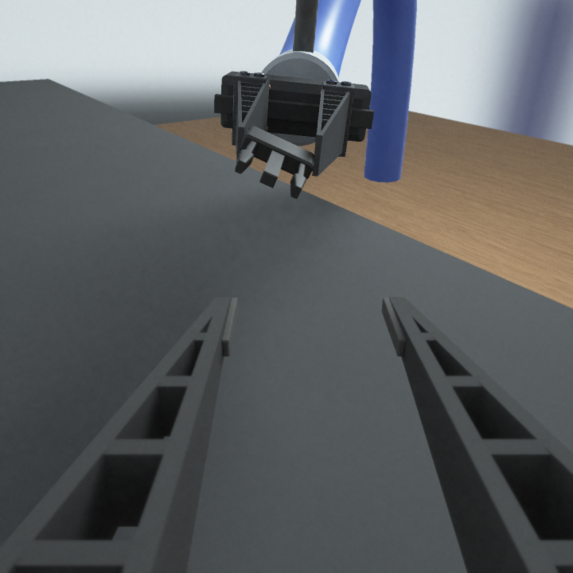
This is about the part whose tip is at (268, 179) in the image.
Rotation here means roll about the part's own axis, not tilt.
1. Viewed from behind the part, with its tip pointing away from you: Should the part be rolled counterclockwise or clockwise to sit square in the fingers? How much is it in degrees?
Clockwise, 19 deg
